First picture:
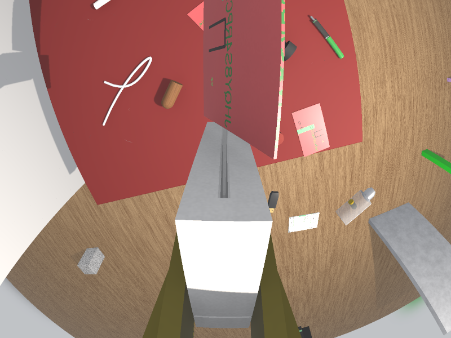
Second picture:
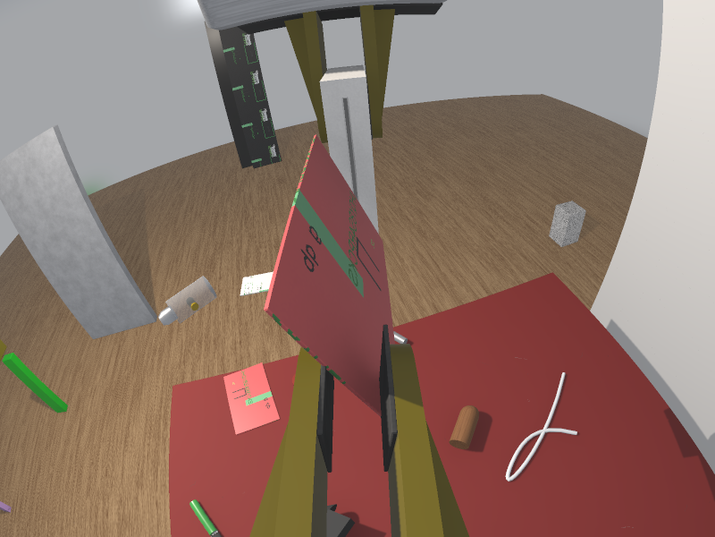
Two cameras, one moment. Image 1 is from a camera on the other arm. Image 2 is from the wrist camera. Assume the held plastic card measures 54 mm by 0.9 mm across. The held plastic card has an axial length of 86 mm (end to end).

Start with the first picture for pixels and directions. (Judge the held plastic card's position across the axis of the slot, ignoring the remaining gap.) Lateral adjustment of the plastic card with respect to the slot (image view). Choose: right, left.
Left
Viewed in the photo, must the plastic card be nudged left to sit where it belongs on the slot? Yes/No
Yes
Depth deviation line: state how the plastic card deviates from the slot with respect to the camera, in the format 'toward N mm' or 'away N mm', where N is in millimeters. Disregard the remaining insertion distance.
away 9.3 mm
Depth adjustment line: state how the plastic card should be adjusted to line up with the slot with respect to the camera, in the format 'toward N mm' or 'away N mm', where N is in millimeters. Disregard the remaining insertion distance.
toward 9.3 mm
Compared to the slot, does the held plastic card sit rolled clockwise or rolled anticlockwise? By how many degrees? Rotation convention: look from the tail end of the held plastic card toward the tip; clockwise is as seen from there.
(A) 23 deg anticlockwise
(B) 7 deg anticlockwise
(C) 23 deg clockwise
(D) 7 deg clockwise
A
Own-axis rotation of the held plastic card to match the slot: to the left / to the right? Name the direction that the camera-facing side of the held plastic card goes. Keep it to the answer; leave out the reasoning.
Left
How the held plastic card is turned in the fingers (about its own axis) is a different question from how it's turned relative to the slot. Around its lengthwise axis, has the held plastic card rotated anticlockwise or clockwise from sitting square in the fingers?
Anticlockwise
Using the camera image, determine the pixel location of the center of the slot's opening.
[224, 147]
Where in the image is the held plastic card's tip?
[229, 130]
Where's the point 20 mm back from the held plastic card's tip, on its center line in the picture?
[230, 71]
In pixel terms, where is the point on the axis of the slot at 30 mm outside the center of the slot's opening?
[226, 46]
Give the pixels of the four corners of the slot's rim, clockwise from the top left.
[223, 126], [226, 126], [227, 194], [220, 194]
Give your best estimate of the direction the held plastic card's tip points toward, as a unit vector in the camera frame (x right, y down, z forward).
[-0.01, 0.90, 0.44]
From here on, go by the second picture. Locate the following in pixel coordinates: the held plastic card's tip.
[351, 191]
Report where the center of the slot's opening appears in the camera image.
[352, 167]
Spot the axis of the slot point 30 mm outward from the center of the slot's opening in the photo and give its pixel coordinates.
[352, 204]
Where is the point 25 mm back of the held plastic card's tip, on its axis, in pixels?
[351, 225]
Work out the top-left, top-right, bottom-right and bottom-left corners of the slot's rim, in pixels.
[343, 101], [347, 100], [360, 224], [357, 224]
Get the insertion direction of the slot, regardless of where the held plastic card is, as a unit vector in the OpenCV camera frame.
[-0.01, -0.64, 0.77]
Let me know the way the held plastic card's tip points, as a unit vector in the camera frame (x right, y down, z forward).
[-0.01, -0.64, 0.77]
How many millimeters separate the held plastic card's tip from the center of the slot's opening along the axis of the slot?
2.9 mm
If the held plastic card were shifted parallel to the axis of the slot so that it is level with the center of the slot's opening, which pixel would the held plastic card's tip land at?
[351, 188]
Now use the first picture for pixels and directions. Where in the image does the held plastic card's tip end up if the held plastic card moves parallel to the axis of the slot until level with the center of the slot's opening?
[229, 138]
